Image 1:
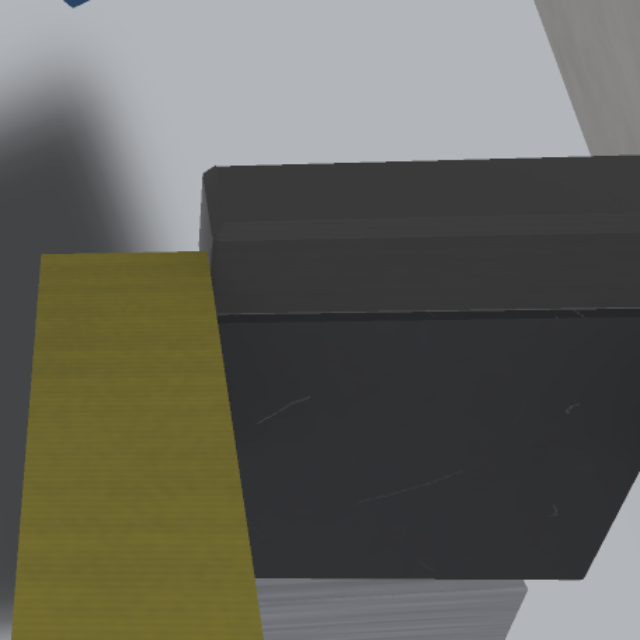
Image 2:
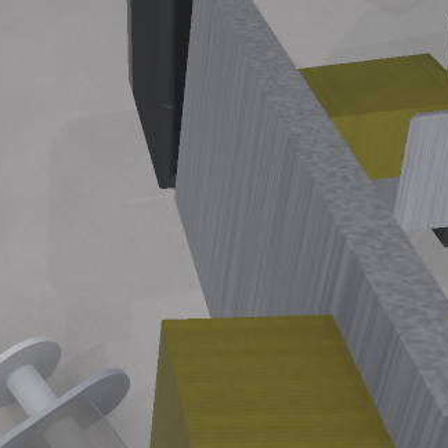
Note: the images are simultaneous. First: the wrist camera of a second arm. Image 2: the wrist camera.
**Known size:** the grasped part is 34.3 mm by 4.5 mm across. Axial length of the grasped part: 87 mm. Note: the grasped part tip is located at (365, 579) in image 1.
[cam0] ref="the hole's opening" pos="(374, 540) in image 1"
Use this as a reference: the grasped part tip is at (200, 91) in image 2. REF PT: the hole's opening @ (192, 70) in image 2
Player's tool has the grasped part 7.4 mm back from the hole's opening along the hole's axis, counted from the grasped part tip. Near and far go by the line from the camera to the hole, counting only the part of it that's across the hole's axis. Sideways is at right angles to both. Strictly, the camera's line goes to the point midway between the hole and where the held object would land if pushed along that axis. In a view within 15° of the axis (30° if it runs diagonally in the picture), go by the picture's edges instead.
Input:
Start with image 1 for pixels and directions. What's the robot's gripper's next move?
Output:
Roll the grasped part 4° counterclockwise, as seen from its back end. Then guide it straight in.
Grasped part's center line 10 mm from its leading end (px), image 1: (352, 628)
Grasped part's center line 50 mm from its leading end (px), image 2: (284, 291)
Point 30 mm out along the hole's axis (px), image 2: (232, 164)
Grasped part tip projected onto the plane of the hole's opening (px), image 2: (191, 71)
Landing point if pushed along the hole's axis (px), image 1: (376, 540)
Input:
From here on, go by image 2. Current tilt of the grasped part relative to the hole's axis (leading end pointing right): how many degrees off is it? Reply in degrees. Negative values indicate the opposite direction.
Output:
0
